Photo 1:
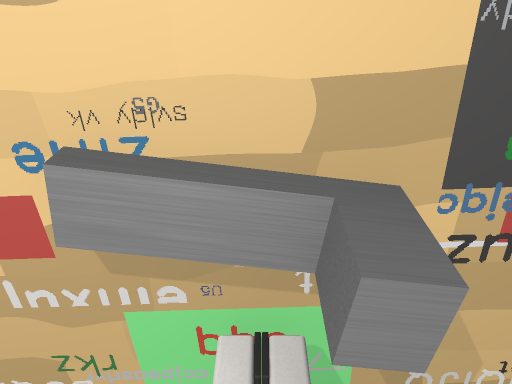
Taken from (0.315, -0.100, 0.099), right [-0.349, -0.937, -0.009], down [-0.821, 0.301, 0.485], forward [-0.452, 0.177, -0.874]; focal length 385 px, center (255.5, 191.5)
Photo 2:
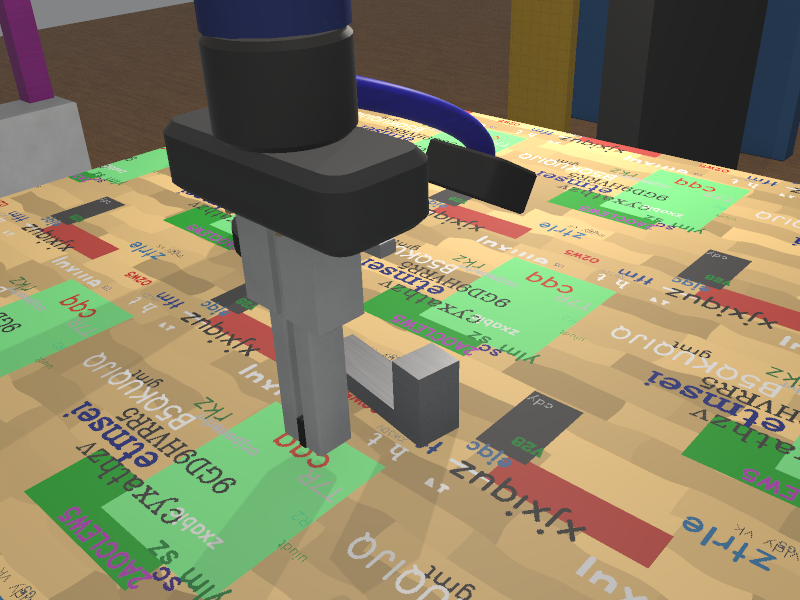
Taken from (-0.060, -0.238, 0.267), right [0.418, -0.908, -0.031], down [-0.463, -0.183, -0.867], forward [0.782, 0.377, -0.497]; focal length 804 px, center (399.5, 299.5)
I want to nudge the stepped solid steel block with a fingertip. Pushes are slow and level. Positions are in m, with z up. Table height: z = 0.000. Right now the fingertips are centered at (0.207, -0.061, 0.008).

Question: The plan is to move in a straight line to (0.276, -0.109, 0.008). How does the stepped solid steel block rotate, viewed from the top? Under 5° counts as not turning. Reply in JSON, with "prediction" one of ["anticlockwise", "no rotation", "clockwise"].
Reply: {"prediction": "anticlockwise"}
